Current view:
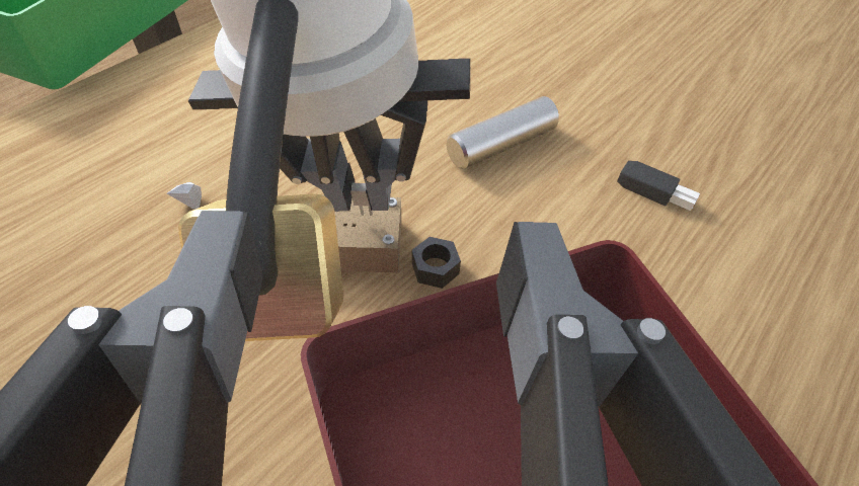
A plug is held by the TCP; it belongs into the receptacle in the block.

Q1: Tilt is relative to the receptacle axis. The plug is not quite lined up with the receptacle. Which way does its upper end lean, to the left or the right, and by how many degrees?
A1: To the left, 4°
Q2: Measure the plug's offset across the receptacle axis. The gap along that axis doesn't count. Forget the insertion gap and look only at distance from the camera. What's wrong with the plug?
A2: Too far from the camera.
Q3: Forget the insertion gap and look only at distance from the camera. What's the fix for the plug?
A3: Move it toward the camera.
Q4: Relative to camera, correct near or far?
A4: Near
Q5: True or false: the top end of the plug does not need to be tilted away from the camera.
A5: False
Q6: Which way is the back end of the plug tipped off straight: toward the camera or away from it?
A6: The back end is tipped toward the camera.
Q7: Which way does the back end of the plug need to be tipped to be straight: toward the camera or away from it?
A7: The back end needs to be tipped away from the camera.
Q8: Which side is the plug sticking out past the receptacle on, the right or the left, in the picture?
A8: right
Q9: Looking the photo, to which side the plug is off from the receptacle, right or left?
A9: Right
